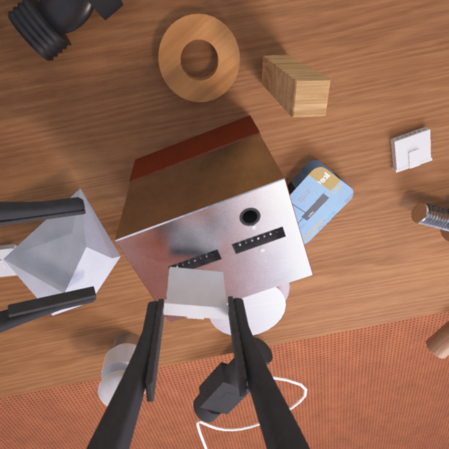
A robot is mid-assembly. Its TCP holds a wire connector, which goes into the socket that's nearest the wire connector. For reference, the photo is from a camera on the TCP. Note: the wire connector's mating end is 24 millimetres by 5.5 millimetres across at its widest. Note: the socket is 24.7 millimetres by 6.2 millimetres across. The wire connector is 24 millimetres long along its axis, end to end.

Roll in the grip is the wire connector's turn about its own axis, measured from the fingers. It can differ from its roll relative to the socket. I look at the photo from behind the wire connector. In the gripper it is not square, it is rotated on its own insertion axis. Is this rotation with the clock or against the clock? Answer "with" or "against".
with

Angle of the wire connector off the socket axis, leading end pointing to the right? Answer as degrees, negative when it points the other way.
+2

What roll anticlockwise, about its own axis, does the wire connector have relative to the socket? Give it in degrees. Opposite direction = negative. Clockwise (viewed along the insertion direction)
-30

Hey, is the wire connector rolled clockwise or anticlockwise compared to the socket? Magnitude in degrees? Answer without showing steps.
30° clockwise

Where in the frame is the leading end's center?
(195, 273)

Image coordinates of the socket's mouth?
(194, 262)

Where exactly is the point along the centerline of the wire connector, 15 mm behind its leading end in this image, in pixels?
(196, 296)

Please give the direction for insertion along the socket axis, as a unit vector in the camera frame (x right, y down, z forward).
[-0.10, -0.53, 0.84]

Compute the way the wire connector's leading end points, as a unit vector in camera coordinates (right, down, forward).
[-0.08, -0.50, 0.86]

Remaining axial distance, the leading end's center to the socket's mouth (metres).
0.0077 m

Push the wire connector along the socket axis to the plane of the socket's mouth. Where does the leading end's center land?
(195, 263)

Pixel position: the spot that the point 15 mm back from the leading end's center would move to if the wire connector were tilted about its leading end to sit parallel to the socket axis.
(197, 297)

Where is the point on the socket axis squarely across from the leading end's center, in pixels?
(195, 273)
